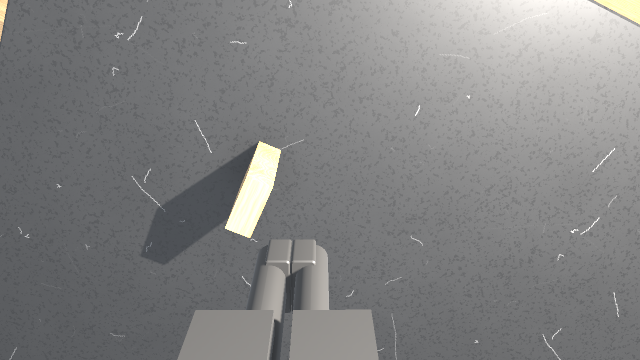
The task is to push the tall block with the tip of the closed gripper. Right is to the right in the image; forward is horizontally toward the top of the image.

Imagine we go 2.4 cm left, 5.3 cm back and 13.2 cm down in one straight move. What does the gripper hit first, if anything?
The tall block
